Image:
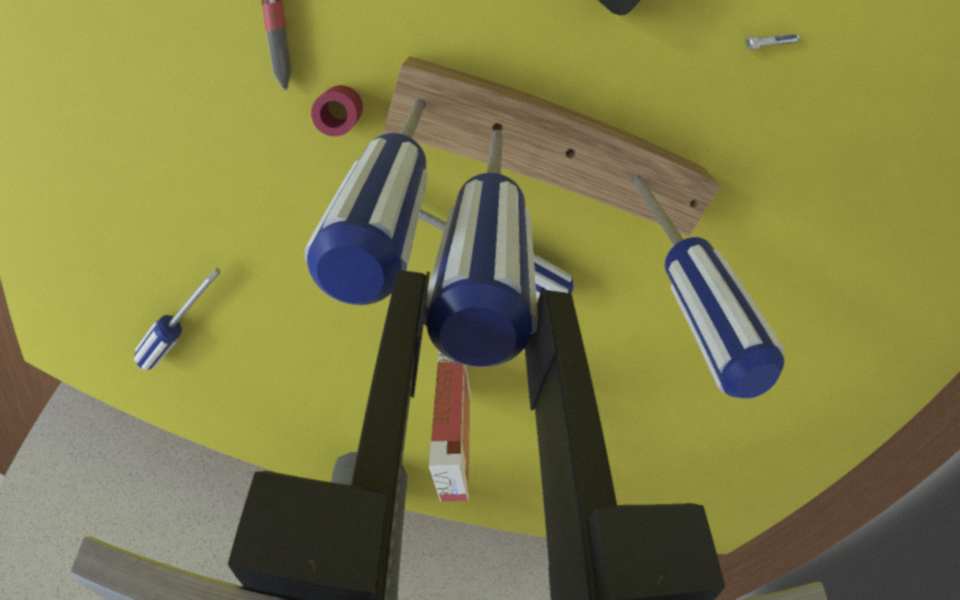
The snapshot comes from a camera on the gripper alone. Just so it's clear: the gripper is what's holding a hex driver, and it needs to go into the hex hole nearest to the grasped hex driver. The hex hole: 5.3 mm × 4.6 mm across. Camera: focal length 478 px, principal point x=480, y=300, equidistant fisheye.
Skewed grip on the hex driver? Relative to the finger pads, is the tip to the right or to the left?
Right
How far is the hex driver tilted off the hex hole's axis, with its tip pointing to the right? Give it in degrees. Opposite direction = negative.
3
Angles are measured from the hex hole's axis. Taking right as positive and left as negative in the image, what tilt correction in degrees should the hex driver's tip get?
-3°
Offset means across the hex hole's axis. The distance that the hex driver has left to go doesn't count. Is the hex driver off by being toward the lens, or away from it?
Away from the lens, 1 mm.
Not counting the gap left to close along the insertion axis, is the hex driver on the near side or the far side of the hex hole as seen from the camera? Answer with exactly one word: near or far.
far
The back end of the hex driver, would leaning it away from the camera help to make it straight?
Yes
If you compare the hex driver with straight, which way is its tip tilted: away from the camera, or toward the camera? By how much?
Away from the camera, 3 degrees
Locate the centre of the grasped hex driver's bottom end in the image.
x=497, y=134
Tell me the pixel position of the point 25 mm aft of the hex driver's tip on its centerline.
x=495, y=151
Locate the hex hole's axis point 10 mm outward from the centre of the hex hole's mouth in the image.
x=498, y=134
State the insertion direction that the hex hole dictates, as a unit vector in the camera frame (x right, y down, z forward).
[0.00, -0.61, 0.79]
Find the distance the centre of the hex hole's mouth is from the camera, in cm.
21.9 cm
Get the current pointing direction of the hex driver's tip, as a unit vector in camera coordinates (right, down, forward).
[0.06, -0.57, 0.82]
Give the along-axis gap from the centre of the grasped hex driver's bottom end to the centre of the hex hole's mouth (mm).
7 mm
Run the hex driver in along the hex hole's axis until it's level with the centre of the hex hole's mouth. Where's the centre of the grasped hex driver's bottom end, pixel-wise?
x=496, y=129
